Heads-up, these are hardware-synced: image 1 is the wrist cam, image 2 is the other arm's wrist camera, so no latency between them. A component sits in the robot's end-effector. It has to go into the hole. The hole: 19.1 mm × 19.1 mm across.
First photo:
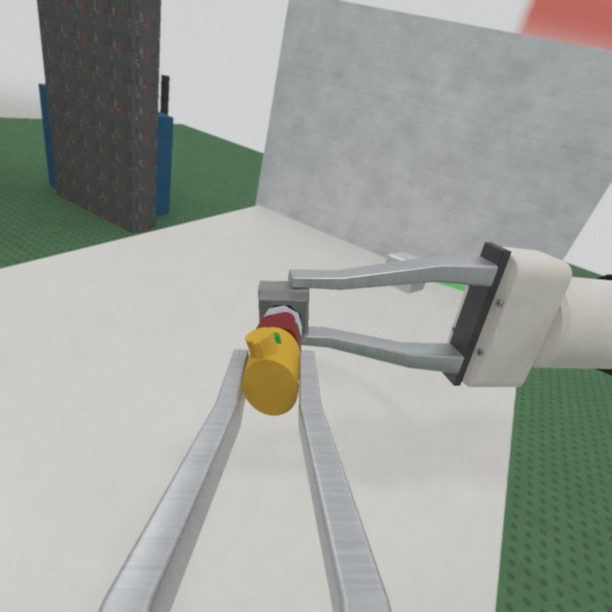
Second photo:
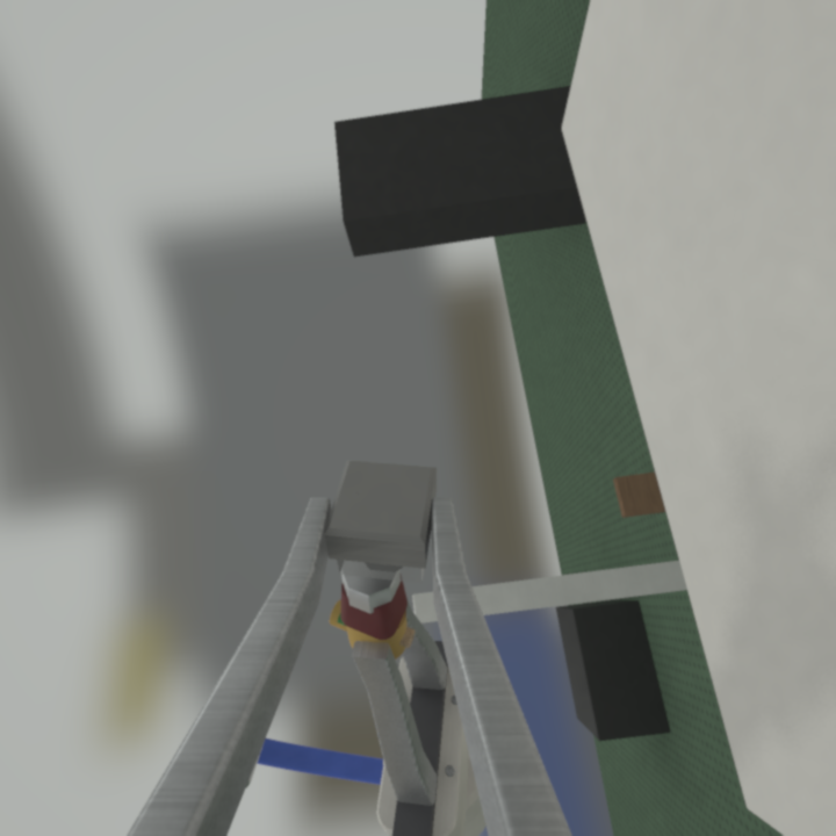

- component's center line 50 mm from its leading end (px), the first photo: [271, 383]

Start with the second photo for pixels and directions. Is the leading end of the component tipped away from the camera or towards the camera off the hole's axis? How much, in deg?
towards, 1.9 deg

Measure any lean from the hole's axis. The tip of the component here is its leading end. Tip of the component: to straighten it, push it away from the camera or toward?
Away
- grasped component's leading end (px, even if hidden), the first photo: [281, 323]
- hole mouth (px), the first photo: [282, 321]
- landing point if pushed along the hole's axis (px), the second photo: [365, 543]
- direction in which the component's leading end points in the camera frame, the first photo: [0.02, -0.40, 0.92]
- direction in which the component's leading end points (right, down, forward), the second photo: [0.01, -0.72, -0.69]
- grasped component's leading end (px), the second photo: [370, 569]
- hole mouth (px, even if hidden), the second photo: [387, 544]
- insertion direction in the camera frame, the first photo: [0.00, -0.43, 0.90]
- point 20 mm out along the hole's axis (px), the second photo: [391, 578]

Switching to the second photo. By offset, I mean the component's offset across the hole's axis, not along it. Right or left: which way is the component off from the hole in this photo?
It's off to the left.
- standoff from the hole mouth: 15.1 mm

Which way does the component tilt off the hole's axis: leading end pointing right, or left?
right
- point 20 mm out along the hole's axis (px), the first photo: [280, 340]
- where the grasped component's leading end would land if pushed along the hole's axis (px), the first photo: [283, 309]

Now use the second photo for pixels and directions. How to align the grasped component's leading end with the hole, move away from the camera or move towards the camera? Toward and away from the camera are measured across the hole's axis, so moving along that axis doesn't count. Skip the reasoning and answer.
towards

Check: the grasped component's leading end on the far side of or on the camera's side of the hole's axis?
far side
